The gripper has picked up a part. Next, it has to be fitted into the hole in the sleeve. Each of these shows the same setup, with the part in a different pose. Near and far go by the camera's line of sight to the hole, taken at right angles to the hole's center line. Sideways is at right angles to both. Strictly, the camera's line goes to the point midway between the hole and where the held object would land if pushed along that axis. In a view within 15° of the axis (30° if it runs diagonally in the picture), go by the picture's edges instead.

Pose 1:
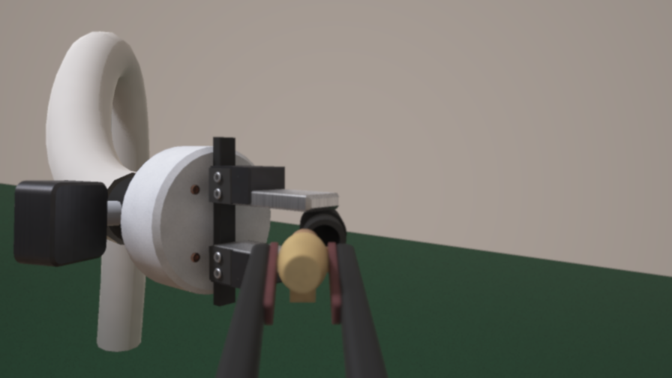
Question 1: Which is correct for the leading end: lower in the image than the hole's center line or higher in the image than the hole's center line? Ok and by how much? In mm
higher, 0.6 mm
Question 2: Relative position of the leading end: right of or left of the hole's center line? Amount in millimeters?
left, 8.1 mm
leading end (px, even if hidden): (304, 243)
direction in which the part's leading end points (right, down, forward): [-0.05, 0.00, 1.00]

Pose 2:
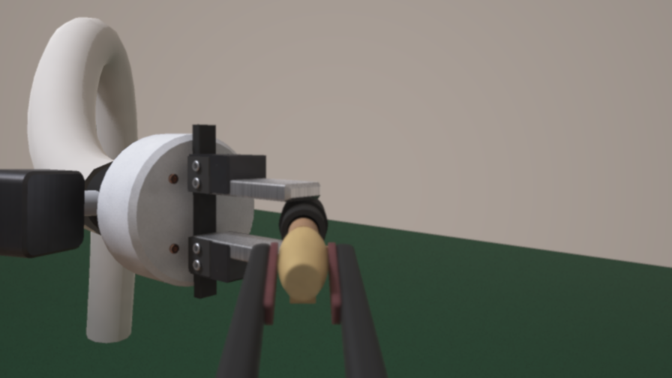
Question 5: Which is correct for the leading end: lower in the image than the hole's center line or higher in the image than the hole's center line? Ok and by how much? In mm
0.0 mm
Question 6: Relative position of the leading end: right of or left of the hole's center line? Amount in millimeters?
0.0 mm
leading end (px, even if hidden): (303, 232)
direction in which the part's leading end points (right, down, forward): [-0.06, -0.08, 0.99]

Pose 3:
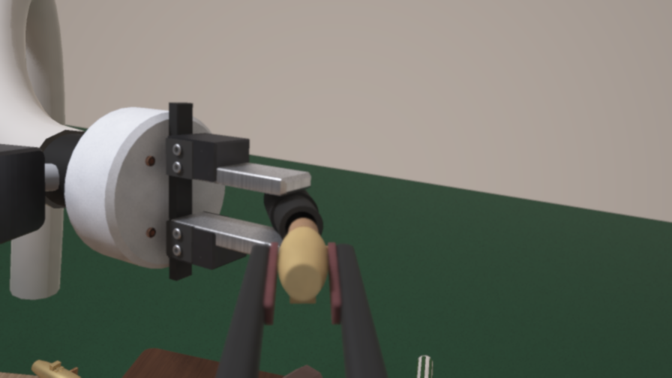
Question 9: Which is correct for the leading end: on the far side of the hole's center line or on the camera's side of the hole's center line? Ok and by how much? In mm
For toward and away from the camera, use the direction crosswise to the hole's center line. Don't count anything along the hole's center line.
far side, 0.6 mm
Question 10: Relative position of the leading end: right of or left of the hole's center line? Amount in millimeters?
left, 0.4 mm
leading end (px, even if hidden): (303, 232)
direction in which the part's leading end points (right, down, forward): [-0.06, -0.08, 0.99]

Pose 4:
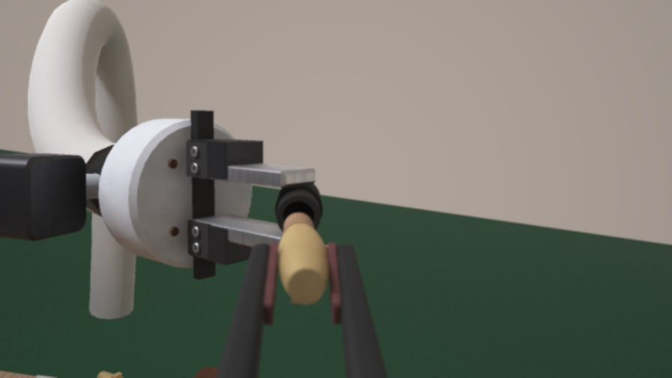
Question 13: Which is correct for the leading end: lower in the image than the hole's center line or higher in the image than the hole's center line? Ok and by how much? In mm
lower, 2.0 mm
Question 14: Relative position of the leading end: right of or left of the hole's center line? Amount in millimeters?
right, 0.1 mm
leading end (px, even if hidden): (298, 227)
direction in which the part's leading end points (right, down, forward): [-0.09, -0.13, 0.99]
